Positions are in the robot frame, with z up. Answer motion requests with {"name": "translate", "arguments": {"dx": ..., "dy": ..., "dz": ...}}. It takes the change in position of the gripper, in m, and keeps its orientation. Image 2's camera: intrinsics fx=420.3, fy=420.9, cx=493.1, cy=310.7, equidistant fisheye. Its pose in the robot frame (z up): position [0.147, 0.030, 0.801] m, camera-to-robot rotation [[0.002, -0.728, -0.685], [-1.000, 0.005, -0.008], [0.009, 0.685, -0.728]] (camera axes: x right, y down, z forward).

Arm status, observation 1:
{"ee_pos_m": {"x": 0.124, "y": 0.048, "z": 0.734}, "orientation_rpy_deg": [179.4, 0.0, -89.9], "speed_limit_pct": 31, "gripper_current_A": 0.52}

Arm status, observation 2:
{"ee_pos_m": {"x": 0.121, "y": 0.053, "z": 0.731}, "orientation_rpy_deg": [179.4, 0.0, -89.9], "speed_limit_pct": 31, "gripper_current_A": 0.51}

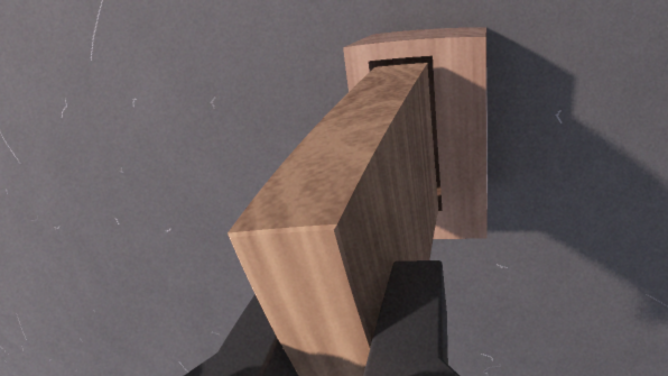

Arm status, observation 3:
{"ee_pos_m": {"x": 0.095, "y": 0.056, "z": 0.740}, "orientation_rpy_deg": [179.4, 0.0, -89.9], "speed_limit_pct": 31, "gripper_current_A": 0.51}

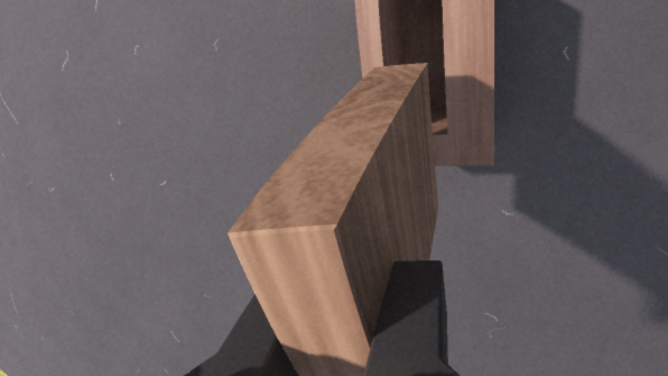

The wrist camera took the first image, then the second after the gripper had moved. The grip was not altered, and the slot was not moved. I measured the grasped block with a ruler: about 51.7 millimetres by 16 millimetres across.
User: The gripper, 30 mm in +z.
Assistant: {"name": "translate", "arguments": {"dx": 0.000, "dy": 0.000, "dz": 0.030}}
